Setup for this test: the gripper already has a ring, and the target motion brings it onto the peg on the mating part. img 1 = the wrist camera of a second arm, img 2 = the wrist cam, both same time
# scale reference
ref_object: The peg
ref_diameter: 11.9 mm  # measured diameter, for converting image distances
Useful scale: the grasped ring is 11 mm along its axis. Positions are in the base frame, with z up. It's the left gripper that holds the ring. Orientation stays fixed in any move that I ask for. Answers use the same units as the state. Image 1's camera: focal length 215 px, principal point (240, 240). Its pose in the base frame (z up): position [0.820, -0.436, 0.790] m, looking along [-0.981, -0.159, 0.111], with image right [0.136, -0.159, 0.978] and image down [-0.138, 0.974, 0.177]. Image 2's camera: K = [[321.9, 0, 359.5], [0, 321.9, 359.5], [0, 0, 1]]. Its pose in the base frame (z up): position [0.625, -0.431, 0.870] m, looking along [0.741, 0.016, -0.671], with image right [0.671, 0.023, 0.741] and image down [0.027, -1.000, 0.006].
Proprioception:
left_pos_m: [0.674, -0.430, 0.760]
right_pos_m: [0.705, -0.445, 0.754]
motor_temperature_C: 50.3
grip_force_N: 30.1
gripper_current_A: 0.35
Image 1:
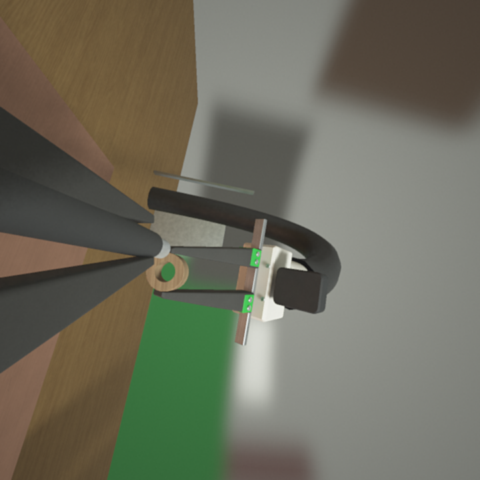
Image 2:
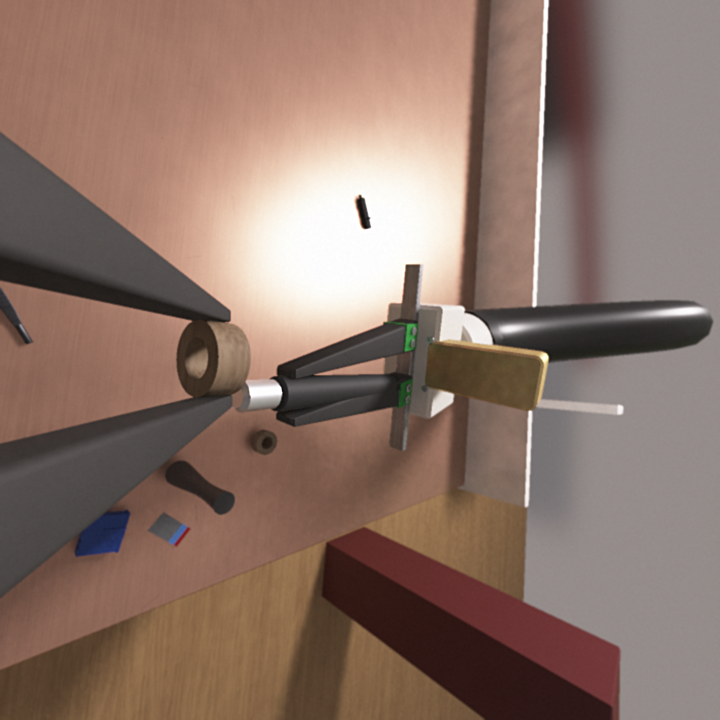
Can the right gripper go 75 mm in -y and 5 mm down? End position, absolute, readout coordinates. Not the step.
[0.705, -0.520, 0.749]
